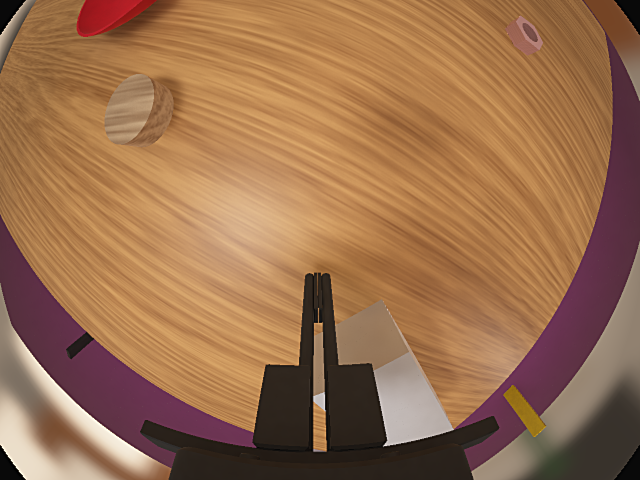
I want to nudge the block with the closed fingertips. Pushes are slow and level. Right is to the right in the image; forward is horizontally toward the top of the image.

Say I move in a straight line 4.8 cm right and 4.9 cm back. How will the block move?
It slides, and turns clockwise by about 10° (seen from above).
